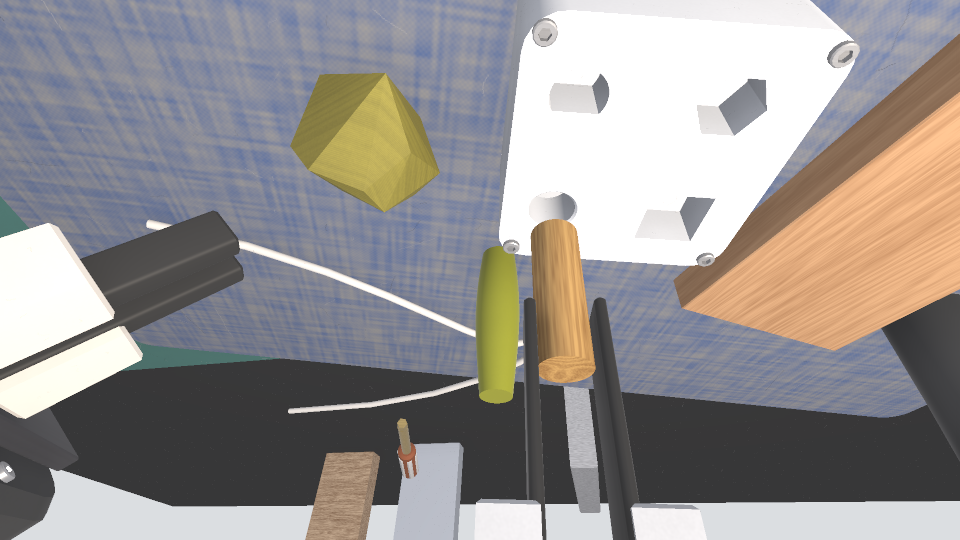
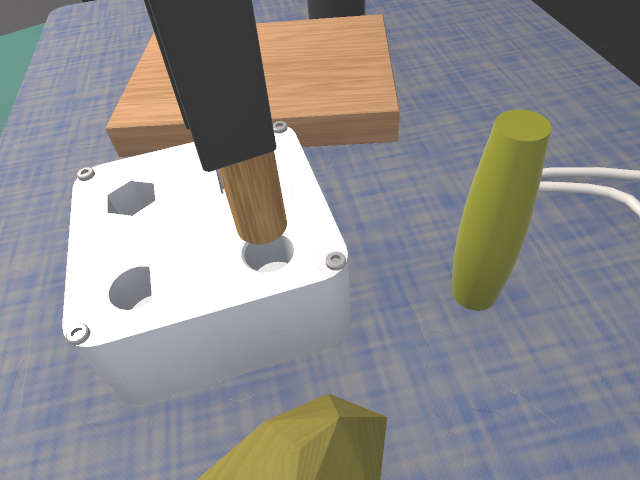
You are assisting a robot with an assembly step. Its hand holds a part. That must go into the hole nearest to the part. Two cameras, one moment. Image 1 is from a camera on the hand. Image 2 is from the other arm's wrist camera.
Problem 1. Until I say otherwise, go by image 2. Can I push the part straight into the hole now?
Yes. It's lined up and straight, so guide it straight in.
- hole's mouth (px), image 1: (551, 210)
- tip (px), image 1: (553, 235)
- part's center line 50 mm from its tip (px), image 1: (565, 364)
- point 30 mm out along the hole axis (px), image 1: (557, 274)
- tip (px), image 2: (262, 225)
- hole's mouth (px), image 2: (268, 250)
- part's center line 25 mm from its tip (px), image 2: (247, 165)
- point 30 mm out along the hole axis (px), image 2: (253, 185)
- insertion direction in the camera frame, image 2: [0.08, 0.66, 0.75]
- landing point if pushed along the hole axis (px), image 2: (268, 250)
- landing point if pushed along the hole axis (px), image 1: (551, 210)
